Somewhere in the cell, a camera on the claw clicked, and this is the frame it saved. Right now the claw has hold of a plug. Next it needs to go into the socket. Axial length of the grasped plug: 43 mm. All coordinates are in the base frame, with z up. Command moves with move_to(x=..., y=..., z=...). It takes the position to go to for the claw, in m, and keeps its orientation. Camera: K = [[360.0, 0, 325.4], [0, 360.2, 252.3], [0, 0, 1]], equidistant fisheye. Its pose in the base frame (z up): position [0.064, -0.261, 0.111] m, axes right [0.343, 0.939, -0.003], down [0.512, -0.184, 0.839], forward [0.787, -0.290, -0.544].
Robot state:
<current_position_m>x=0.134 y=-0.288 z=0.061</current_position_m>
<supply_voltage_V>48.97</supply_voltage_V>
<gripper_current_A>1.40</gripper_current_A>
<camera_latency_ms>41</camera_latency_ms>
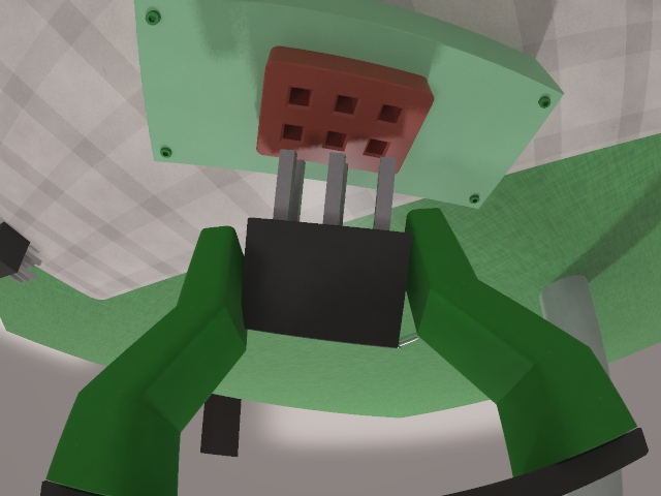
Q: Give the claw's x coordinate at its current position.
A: 0.134

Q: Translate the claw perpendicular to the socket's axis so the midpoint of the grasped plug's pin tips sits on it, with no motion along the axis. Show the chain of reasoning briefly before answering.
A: Now at x=0.134 y=-0.288 z=0.061
Move by x=-0.004 y=0.002 z=0.000
x: 0.134 - 0.004 = 0.130
y: -0.288 + 0.002 = -0.286
z: 0.061 + 0.000 = 0.061
Answer: move_to(x=0.130, y=-0.286, z=0.061)
